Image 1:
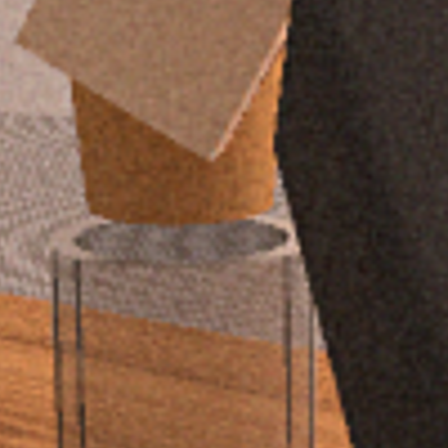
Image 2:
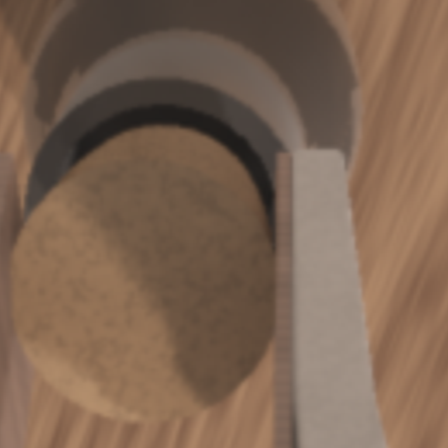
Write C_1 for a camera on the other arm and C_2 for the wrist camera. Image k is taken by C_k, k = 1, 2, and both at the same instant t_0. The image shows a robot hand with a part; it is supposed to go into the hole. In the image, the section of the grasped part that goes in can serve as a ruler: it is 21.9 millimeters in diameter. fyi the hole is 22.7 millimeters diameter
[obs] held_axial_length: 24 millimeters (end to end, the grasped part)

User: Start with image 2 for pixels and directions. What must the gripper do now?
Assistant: It's lined up and straight, so push it straight in.
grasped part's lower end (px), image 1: (179, 205)
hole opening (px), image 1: (180, 237)
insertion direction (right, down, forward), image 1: [0.04, 0.98, 0.18]
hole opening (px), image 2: (164, 217)
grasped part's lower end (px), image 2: (163, 224)
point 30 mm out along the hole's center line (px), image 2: (139, 305)
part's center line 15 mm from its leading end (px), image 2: (151, 265)
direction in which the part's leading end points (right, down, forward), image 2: [0.00, -0.27, 0.96]
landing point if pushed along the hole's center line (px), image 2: (165, 216)
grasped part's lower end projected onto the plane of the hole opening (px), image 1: (180, 237)
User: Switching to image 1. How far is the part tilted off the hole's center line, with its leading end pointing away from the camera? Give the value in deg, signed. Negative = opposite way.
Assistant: 0
